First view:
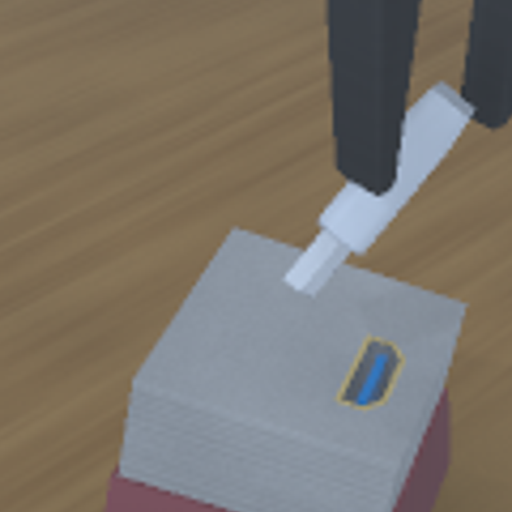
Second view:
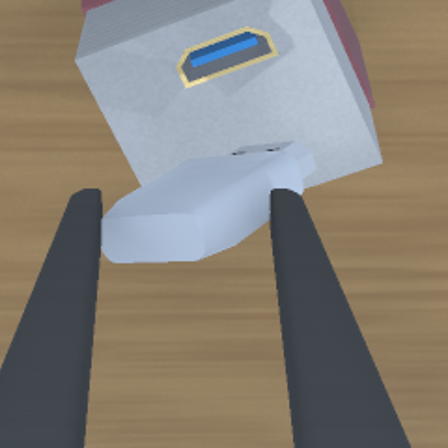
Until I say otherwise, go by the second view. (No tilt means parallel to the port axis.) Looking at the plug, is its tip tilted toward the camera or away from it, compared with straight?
away
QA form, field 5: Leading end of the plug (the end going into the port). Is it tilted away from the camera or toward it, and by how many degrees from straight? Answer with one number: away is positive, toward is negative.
13°
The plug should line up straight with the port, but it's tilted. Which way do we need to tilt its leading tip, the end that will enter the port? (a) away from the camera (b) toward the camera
b
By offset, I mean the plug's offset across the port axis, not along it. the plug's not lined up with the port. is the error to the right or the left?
to the right
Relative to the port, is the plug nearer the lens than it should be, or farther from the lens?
Farther
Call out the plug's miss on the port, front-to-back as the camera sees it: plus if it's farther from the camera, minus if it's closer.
+9.9 mm
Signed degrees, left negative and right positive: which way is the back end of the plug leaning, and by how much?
-31°
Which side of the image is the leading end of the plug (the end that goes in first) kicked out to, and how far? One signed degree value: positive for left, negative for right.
-31°
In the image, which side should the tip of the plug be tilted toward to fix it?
Left
